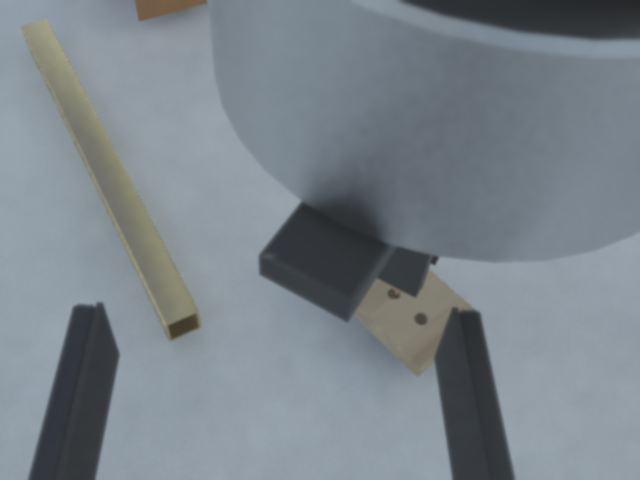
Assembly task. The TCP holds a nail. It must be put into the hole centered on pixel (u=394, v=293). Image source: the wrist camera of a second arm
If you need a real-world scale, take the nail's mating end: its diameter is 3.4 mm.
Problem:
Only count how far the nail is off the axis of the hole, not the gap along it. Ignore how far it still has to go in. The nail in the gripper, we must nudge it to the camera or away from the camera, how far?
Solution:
Away from the camera, 4 mm.
